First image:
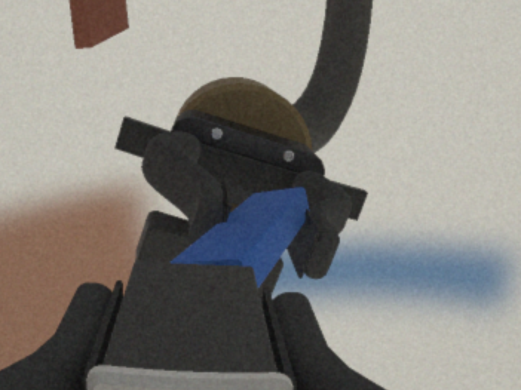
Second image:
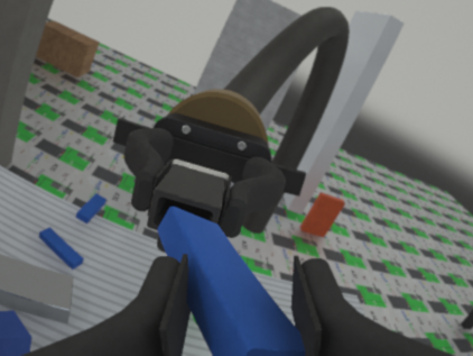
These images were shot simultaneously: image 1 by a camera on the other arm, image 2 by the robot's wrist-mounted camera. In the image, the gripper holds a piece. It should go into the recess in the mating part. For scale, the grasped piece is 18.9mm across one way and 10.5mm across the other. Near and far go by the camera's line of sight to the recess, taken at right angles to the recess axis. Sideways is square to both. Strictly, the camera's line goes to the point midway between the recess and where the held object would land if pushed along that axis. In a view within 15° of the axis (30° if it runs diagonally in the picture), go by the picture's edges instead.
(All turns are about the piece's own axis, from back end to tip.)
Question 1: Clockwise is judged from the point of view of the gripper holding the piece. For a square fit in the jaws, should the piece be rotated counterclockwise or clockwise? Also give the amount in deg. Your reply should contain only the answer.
Counterclockwise, 32.7°
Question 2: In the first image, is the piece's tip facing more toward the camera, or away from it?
Toward
